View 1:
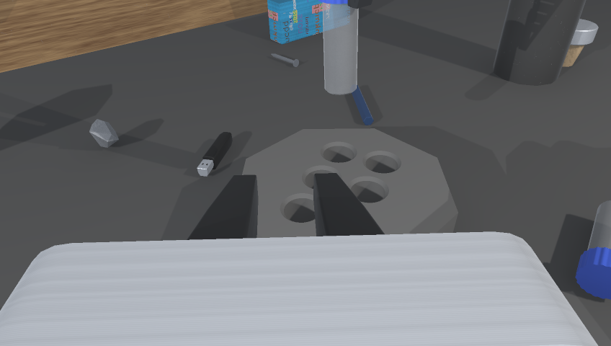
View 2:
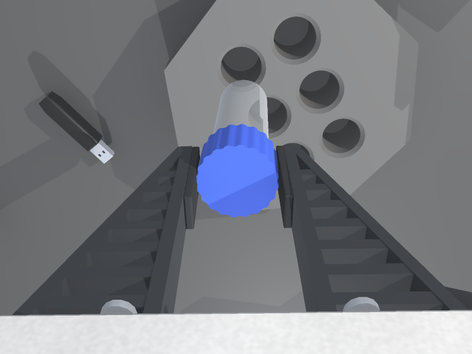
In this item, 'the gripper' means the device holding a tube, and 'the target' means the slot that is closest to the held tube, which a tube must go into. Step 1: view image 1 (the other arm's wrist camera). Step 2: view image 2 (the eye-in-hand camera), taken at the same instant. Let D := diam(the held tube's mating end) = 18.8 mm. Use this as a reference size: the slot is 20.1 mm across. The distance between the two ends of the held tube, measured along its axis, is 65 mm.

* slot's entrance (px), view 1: [338, 151]
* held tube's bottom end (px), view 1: [340, 88]
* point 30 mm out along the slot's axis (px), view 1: [339, 111]
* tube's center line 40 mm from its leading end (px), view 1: [340, 18]
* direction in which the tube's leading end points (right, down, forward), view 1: [0.06, 0.81, 0.58]
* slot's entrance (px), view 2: [241, 68]
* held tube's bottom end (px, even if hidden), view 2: [243, 101]
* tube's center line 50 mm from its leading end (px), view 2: [239, 158]
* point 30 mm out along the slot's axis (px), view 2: [242, 89]
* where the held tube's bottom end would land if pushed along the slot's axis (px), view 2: [242, 68]
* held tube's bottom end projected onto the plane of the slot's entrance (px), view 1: [339, 152]

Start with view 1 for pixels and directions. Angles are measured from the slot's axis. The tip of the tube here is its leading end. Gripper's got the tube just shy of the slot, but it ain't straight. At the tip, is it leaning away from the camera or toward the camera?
Toward

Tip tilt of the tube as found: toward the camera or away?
As found, the tip is tilted 2.2° toward the camera.

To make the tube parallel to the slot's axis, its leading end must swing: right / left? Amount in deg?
left, 1.5°
